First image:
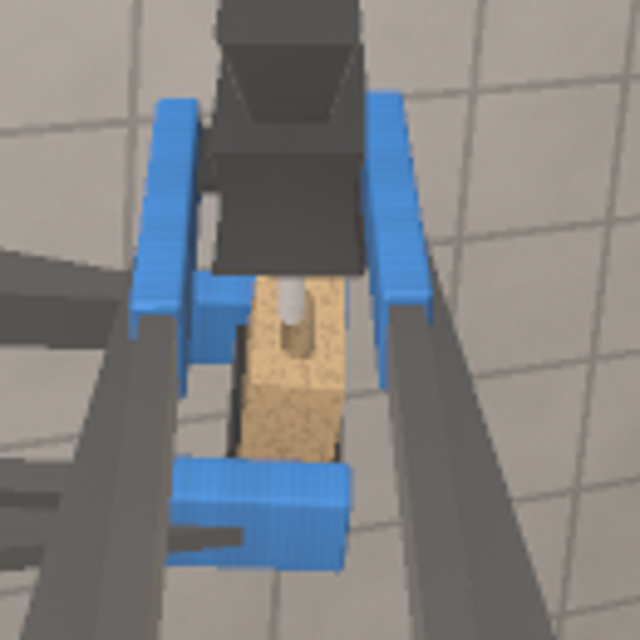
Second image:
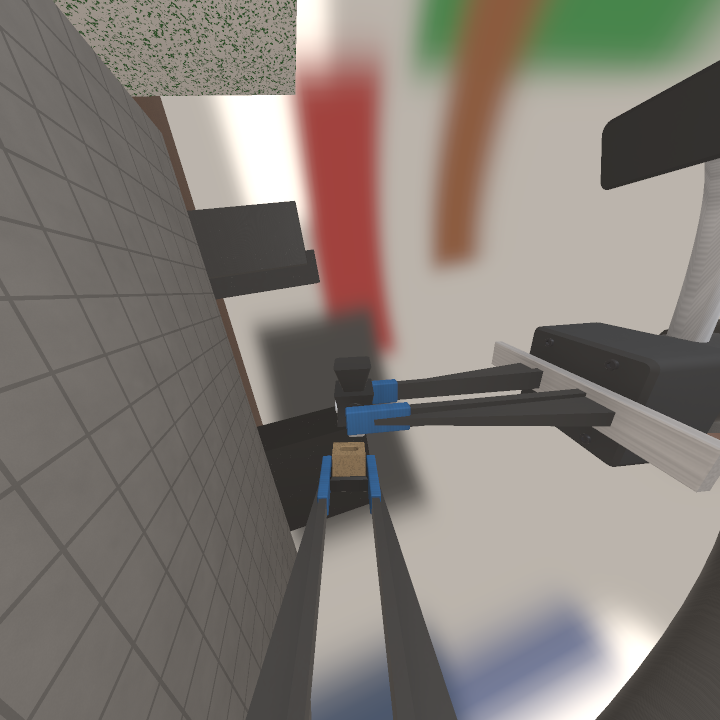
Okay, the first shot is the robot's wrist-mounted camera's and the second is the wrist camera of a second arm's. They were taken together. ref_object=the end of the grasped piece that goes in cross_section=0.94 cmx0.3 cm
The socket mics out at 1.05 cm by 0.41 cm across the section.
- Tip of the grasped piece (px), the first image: [292, 294]
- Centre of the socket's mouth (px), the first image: [299, 319]
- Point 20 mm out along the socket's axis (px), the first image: [317, 203]
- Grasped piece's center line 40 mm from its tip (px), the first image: [290, 21]
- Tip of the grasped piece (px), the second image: [356, 435]
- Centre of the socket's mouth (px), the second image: [348, 448]
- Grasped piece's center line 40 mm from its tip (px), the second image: [352, 369]
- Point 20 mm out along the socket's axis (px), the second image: [348, 416]
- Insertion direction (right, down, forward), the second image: [0.00, 0.97, 0.24]
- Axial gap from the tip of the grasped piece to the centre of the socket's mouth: 9.7 mm
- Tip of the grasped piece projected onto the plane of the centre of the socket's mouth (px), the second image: [356, 450]
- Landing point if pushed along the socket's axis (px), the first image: [283, 349]
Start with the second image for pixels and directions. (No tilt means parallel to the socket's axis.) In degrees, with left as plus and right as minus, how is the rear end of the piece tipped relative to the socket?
+3°
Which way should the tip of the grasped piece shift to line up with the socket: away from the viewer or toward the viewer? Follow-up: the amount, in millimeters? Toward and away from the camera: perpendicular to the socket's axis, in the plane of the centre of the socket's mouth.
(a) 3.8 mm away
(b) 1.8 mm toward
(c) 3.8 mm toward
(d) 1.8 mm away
d
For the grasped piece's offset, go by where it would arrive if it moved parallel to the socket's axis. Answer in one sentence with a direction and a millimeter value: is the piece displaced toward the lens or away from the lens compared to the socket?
It is displaced 1.8 mm toward the lens.
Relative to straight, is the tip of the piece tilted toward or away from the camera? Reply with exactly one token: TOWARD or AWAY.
AWAY
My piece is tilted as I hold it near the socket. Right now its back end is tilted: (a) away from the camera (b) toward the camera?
b
